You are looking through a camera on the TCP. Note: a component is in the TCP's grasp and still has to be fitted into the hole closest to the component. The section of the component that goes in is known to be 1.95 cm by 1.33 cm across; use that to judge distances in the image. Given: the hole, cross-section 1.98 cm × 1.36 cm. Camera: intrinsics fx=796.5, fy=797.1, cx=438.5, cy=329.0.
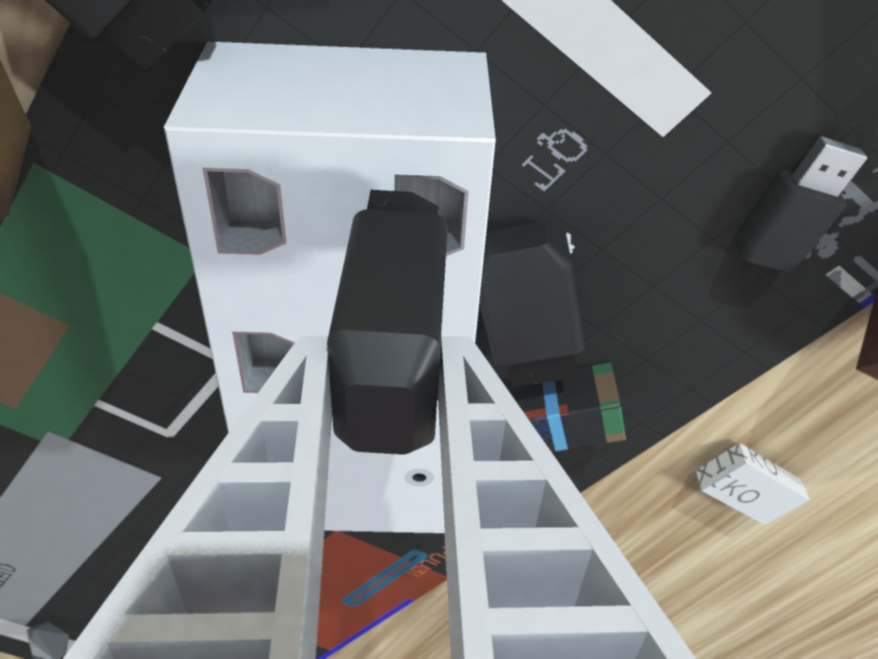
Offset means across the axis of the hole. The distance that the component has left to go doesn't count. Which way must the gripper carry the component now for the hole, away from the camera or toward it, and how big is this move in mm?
Away from the camera, 3 mm.

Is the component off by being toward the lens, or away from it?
Toward the lens, 3 mm.

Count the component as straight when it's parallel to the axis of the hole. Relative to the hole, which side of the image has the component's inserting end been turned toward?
Right

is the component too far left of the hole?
yes
